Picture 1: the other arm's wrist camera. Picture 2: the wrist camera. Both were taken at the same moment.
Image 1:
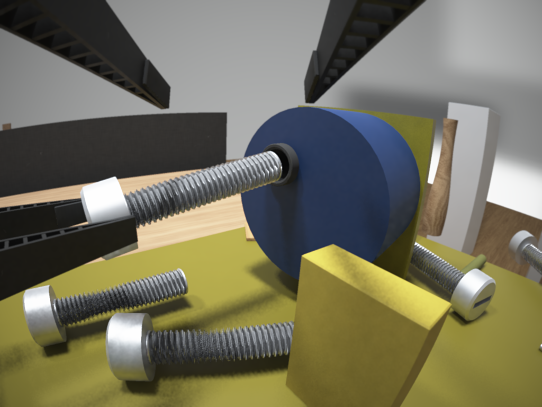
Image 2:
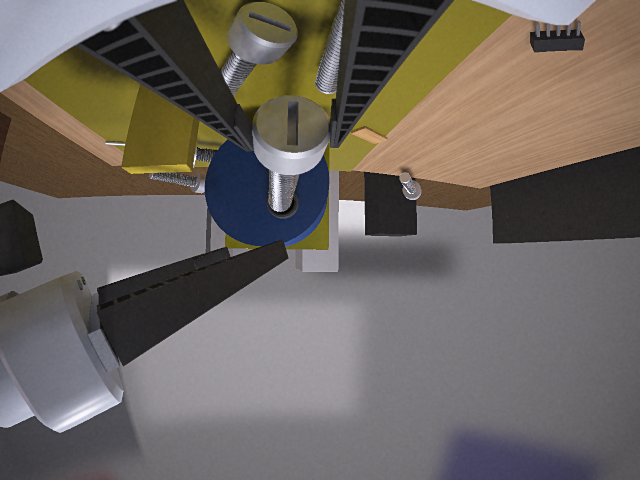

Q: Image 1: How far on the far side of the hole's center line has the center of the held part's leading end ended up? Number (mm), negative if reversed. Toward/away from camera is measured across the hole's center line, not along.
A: -1
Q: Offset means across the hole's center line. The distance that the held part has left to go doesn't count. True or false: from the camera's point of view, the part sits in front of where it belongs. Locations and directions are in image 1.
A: True
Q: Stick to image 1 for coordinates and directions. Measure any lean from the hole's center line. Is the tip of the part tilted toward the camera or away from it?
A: toward
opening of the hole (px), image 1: [275, 165]
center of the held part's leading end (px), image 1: [273, 166]
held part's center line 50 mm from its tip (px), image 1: [201, 188]
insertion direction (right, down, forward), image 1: [0.68, -0.21, 0.70]
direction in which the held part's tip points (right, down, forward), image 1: [0.80, -0.30, 0.51]
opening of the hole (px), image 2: [282, 201]
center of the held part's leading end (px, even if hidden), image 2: [280, 201]
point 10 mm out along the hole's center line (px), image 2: [280, 199]
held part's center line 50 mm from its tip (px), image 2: [283, 176]
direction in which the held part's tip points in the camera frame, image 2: [-0.19, 0.19, 0.96]
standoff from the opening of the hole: 3 mm
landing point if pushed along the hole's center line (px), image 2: [280, 201]
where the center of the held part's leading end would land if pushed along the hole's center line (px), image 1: [276, 165]
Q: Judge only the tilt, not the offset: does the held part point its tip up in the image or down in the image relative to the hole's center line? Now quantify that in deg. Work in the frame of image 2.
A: down, 9 degrees
